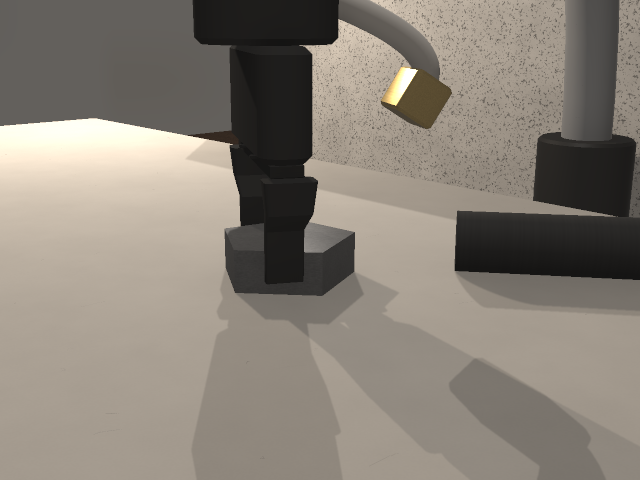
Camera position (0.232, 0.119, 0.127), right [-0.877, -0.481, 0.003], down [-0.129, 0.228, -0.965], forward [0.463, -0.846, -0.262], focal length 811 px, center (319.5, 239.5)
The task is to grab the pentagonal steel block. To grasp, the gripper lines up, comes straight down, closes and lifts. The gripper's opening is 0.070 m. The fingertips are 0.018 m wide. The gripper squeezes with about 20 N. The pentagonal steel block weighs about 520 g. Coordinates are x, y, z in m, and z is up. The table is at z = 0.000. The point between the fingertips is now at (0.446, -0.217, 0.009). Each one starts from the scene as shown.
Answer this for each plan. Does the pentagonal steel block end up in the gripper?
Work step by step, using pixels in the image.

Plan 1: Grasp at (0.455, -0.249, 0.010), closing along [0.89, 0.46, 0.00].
Open fingertips: (223, 240) and (350, 242)
Their height above the table: 0.010 m
Way in: clear.
The fingers overlap it by 0.012 m from their tips.
They meet a corner or a slope.
That's too steep for friction to hold.
Answer: No

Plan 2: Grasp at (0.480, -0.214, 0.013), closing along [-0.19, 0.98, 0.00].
Open fingertips: (180, 263) and (237, 229)
Their height above the table: 0.013 m
Way in: clear.
The fingers overlap it by 0.009 m from their tips.
They only catch its edge, so the first finger pushes it aside.
Answer: No

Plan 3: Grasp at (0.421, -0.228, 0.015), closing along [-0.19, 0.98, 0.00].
Open fingertips: (298, 269) and (341, 233)
Their height above the table: 0.015 m
Way in: clear.
The fingers overlap it by 0.007 m from their tips.
Width at the pads: 0.054 m
Once gripped, the pads press on it about 20° from head-on.
Weight: about 520 g
Center of mass: (286, 256), 0.018 m horizontally from the middle of where it's gripped
The pads can hold that.
Answer: Yes

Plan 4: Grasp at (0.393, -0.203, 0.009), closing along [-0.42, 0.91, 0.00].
Open fingertips: (346, 308) and (351, 261)
Their height above the table: 0.009 m
Way in: a finger hits the pentagonal steel block at (350, 235).
Answer: No

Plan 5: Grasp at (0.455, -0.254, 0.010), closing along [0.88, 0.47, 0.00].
Open fingertips: (227, 239) and (353, 240)
Their height above the table: 0.010 m
Way in: clear.
The fingers overlap it by 0.012 m from their tips.
They meet a corner or a slope.
That's too steep for friction to hold.
Answer: No

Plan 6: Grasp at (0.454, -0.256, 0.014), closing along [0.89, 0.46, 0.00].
Open fingertips: (231, 231) and (357, 232)
Their height above the table: 0.014 m
Way in: clear.
The fingers overlap it by 0.007 m from their tips.
They only catch its edge, so the first finger pushes it aside.
Answer: No
